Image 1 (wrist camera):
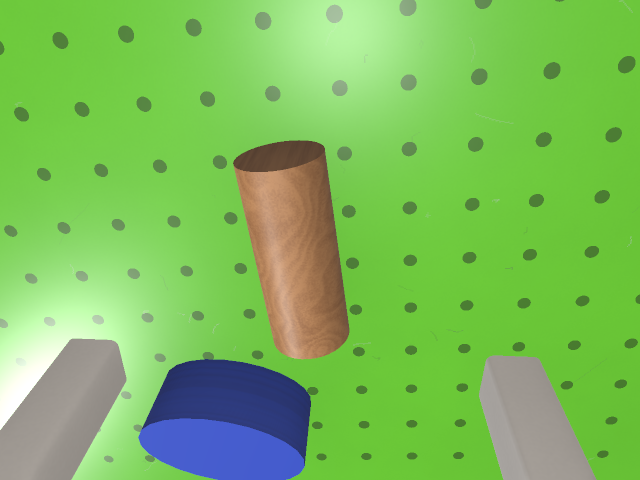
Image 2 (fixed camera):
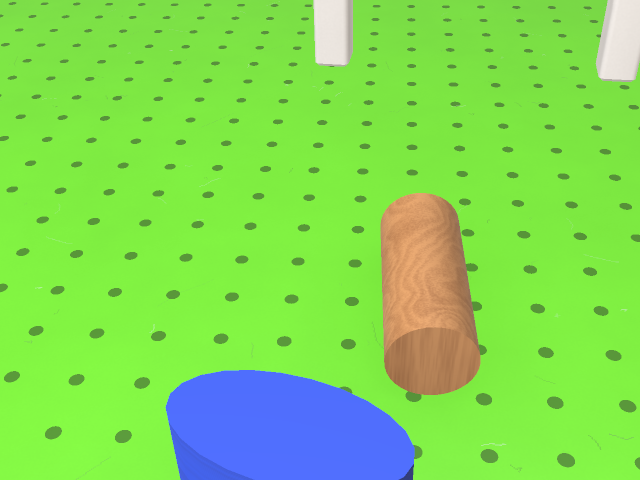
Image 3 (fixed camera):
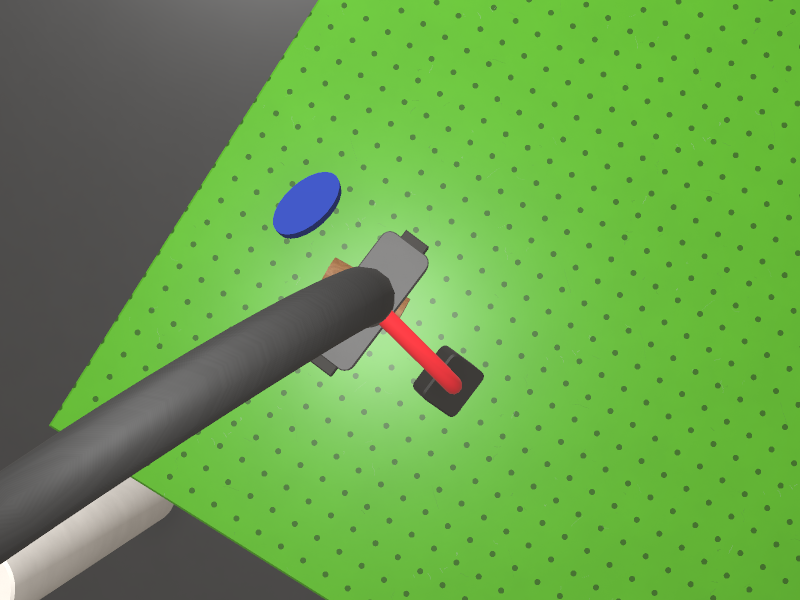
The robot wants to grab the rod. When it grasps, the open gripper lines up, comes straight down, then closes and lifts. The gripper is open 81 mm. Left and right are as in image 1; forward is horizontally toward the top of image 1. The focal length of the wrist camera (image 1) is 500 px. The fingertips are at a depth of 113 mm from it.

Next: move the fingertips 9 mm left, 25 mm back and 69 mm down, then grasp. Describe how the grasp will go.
It slips out of the fingers as they lift.

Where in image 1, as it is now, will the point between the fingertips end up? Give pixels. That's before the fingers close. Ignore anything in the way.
(293, 287)
